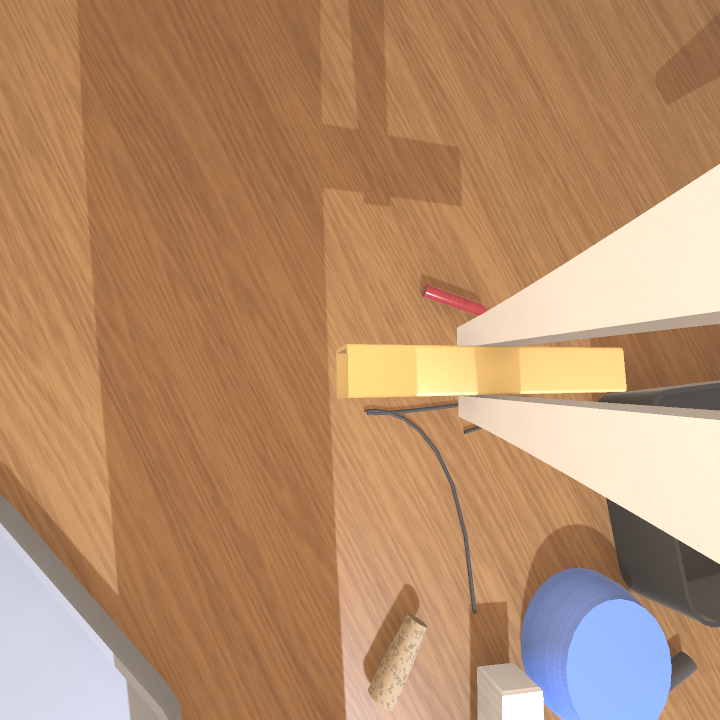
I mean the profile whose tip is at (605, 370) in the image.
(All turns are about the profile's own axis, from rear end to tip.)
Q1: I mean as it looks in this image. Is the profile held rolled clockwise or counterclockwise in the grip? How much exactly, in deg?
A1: counterclockwise, 3 degrees

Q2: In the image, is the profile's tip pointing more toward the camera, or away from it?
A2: away

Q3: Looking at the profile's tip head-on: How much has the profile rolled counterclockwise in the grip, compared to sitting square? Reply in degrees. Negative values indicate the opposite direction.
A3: -3

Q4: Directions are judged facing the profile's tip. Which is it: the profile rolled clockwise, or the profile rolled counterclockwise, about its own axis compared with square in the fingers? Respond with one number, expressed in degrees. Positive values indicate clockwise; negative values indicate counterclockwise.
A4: 3

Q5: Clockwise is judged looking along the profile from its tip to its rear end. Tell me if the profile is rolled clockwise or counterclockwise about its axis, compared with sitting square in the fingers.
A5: clockwise
